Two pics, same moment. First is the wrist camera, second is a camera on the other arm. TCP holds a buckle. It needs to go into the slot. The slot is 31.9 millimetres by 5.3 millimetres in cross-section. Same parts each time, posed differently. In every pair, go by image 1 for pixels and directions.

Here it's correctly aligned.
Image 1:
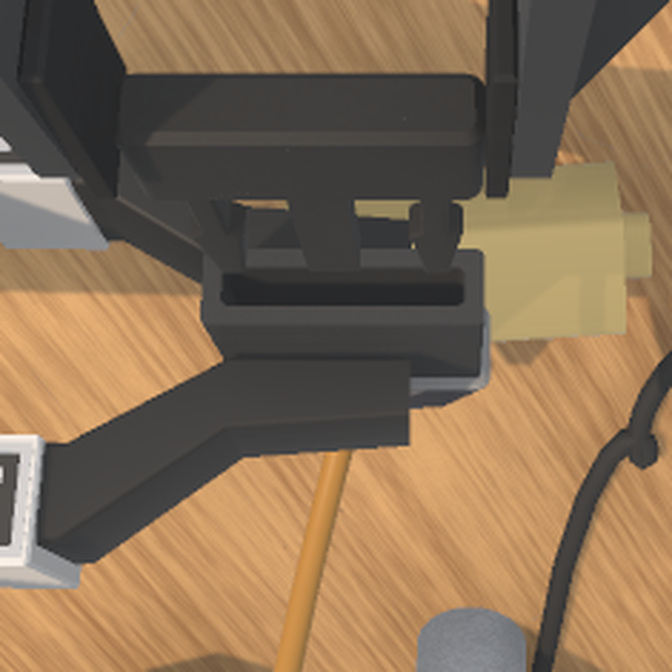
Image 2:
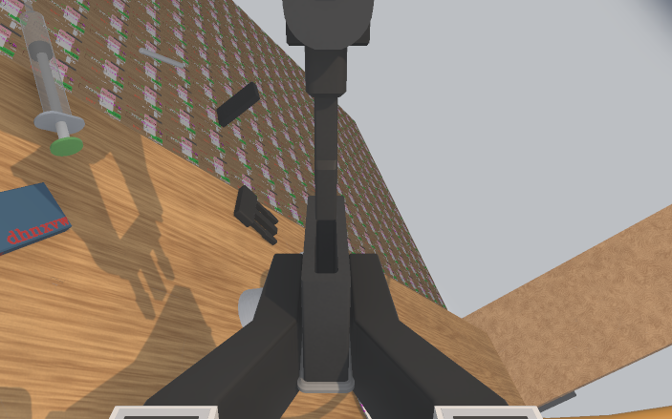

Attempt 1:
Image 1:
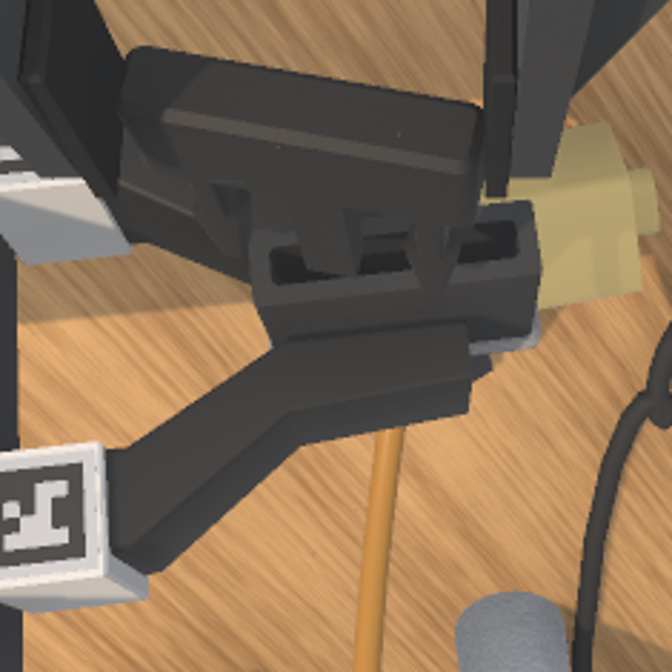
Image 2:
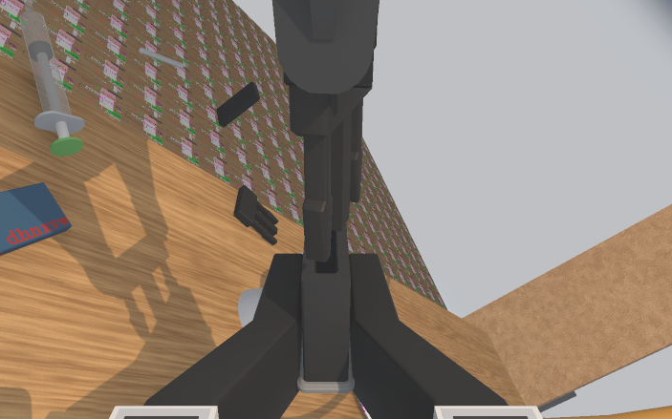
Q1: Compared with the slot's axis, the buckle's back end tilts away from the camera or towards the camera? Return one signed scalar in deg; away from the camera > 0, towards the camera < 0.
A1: 0.0
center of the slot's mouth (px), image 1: [394, 252]
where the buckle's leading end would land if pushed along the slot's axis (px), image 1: [340, 275]

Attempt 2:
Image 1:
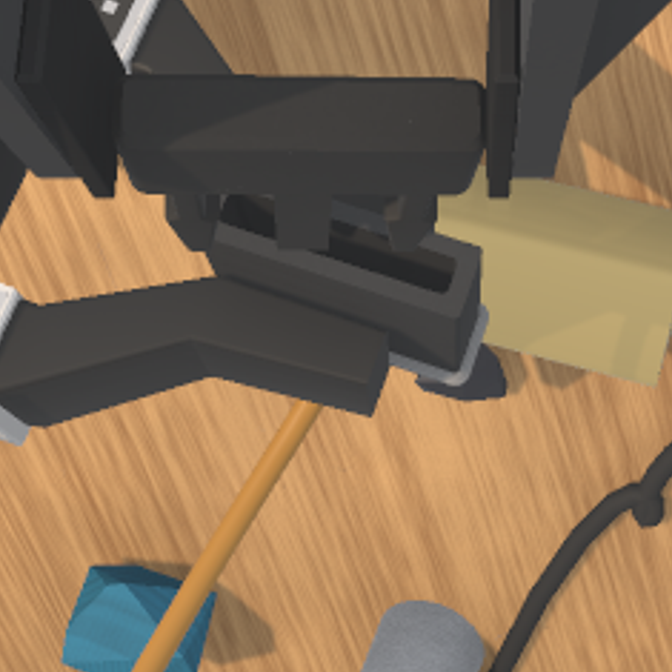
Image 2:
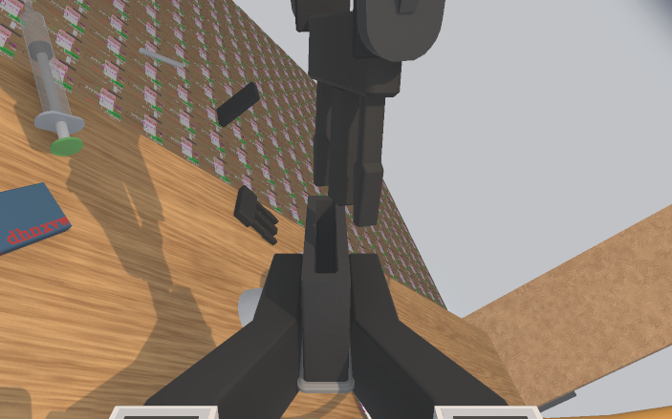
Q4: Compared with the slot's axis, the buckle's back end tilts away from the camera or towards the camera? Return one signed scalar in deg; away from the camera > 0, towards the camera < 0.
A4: -6.0
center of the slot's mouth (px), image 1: [337, 240]
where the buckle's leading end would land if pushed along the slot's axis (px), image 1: [310, 259]

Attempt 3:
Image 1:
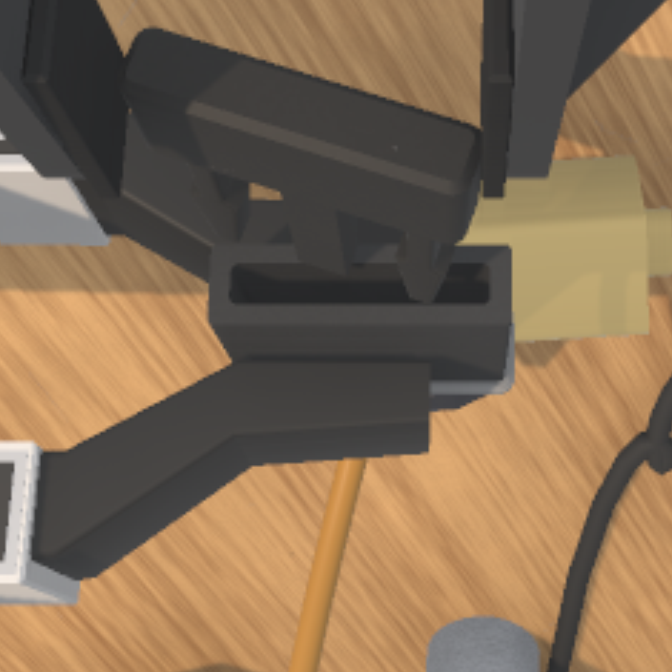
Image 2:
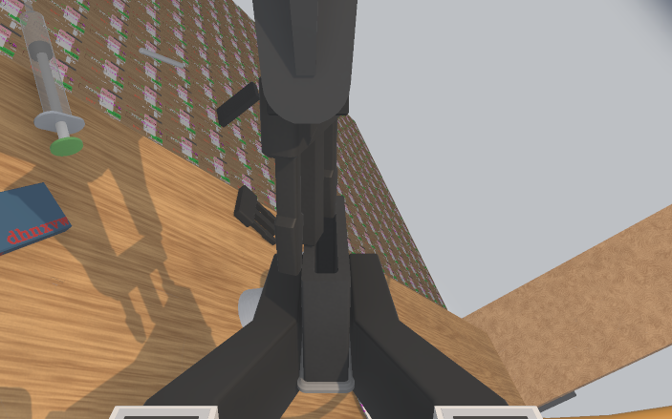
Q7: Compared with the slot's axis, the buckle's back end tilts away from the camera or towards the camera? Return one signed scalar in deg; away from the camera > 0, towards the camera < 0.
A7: -0.8
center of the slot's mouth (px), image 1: [360, 283]
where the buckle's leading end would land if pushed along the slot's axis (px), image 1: [329, 255]

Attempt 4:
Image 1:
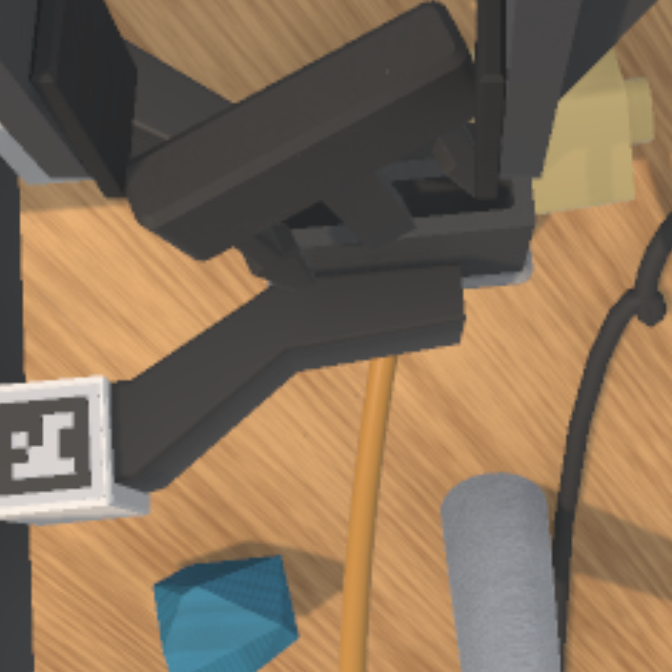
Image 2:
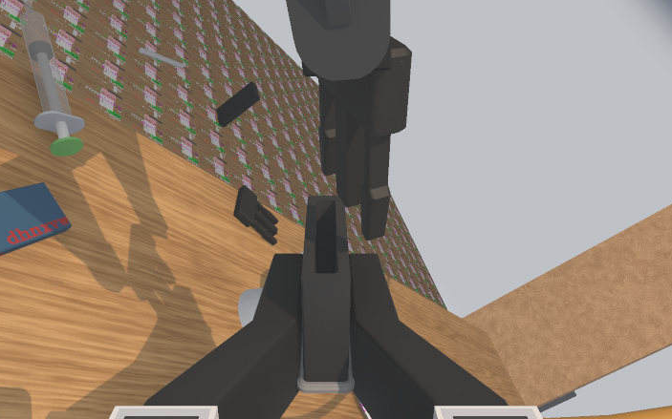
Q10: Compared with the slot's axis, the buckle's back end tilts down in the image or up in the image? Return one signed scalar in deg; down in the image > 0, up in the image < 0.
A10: -0.3
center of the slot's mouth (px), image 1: [391, 200]
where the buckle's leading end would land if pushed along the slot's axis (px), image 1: [390, 243]

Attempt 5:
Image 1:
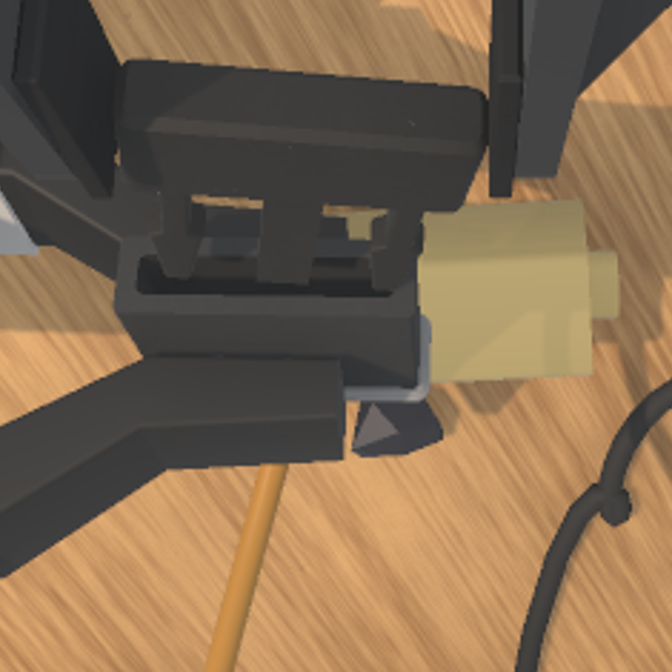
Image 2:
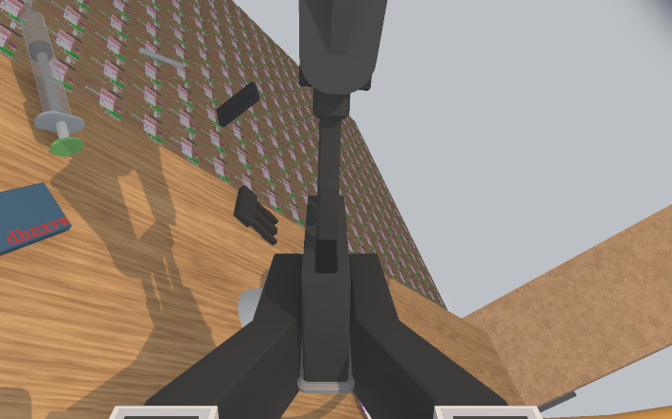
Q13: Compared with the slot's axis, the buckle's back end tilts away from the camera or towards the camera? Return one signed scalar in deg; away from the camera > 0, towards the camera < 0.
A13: -4.7
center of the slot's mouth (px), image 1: [265, 276]
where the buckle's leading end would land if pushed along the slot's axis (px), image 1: [285, 276]
